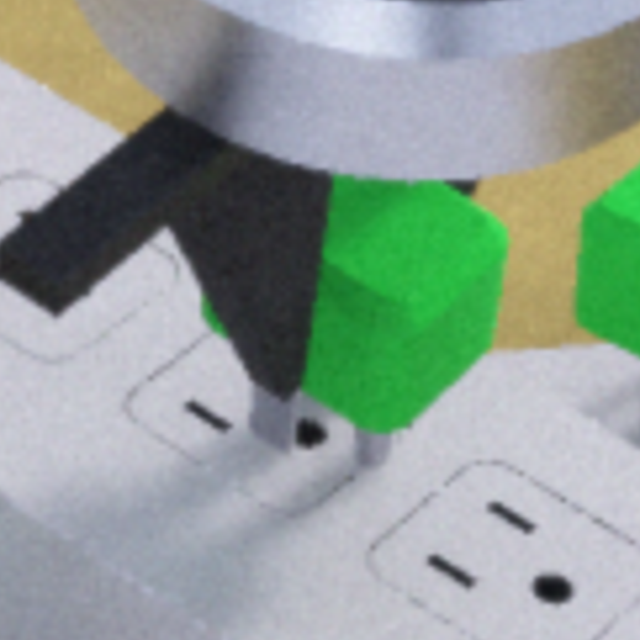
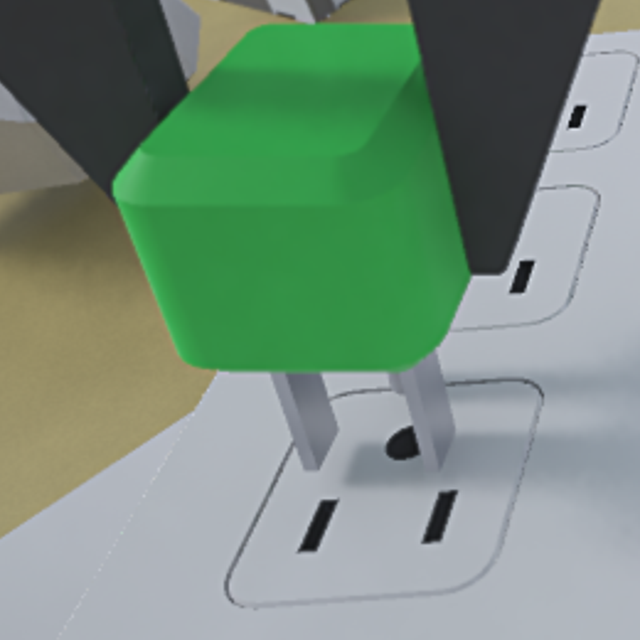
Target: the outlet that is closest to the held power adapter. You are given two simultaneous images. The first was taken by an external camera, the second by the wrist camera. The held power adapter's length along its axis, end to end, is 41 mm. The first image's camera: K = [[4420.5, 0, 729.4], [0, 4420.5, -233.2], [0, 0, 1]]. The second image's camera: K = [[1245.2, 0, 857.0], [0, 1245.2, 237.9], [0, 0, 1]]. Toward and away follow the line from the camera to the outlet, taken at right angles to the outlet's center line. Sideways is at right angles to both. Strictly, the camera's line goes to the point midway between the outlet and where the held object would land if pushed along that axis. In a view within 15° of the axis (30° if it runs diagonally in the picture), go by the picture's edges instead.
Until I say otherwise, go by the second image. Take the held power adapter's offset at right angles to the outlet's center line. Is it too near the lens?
No

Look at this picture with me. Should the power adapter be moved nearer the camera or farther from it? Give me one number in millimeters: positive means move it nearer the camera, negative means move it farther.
+8.4 mm

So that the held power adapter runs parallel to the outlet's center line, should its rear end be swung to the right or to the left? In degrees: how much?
left, 6°

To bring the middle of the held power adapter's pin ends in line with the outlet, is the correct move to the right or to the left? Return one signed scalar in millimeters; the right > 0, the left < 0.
-2.9

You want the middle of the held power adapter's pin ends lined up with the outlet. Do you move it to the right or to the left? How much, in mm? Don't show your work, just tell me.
left, 2.9 mm

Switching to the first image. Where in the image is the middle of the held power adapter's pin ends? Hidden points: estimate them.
x=334, y=431

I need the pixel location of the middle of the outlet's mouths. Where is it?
x=270, y=411

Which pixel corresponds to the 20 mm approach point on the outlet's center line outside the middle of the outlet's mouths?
x=288, y=293

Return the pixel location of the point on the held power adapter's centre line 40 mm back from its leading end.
x=361, y=216

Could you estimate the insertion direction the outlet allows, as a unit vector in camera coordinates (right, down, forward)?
[-0.17, 0.81, 0.56]

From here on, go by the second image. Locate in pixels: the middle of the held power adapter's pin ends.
x=397, y=419

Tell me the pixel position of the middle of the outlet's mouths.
x=394, y=482

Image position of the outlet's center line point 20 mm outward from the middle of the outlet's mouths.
x=325, y=340

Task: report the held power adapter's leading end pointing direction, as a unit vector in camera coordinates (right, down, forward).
[0.00, 0.82, 0.57]

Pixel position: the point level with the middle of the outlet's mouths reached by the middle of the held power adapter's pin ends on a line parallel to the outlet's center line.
x=399, y=425

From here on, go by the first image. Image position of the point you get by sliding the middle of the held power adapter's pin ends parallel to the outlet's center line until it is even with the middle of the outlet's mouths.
x=333, y=436
